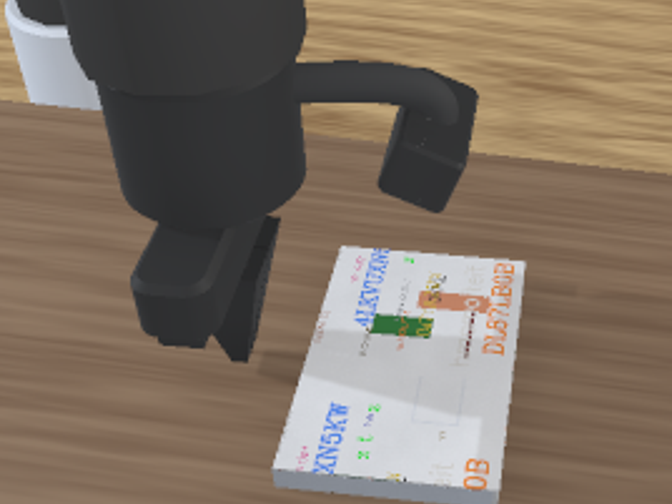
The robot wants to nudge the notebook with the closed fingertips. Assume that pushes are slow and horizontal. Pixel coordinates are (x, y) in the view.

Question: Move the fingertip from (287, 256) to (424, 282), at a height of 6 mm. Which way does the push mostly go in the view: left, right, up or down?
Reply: right

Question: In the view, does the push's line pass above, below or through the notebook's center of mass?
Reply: Above it

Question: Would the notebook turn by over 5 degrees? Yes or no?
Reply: Yes
